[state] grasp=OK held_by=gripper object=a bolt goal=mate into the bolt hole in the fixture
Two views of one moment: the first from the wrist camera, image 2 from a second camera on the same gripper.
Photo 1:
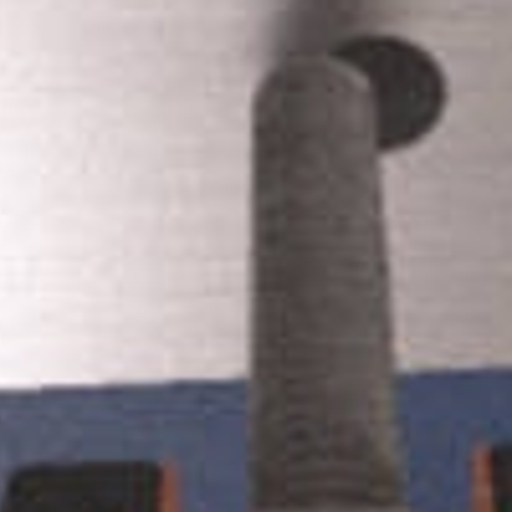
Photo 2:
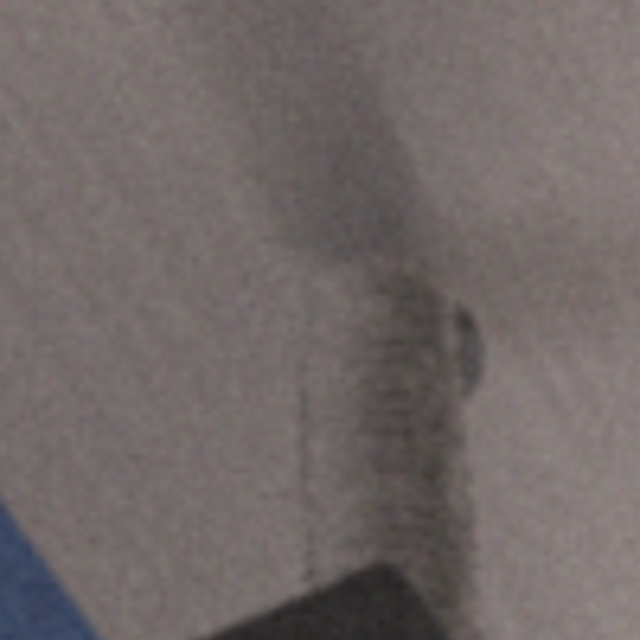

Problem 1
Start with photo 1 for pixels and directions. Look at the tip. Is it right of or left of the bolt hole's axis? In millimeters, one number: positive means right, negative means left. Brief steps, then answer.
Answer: Tip at (313, 105), bolt hole at (376, 95)
Gap along the axis ≈ 3.3 mm
Pushed straight in, it lands at (312, 82)
Its miss has a component of 63.3 px left
Scale that way ≈ 12.59 px/mm
Offset = 63.3 / 12.59 = 5.0 mm
Answer: -5.0
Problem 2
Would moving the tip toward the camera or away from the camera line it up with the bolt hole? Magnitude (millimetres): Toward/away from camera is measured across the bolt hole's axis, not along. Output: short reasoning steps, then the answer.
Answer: Photo 1: tip at (313, 105), bolt hole at (376, 95)
Photo 2: tip at (380, 319), bolt hole at (397, 358)
Let g be the gap along the axis, d the offset away from photo 1's camera, and s the offset to the right in photo 1
s ≈ -5.0 mm
In photo 1 it looks 0.4 mm out along the axis: 0.55 g + 0.84 d + 0.02 s = 0.4
In photo 2 it looks -1.0 mm across the axis (right is positive): -0.89 d + 0.46 s = -1.0
Solving: g = 3.1 mm, d = -1.5 mm
Answer: Away, 1.5 mm
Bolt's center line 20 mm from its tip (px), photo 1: (318, 260)
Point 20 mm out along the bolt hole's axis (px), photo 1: (388, 246)
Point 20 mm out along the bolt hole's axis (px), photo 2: (404, 550)
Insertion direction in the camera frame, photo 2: [-0.05, -0.46, 0.89]
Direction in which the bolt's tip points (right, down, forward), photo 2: [-0.05, -0.46, 0.89]
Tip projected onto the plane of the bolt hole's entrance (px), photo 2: (379, 291)
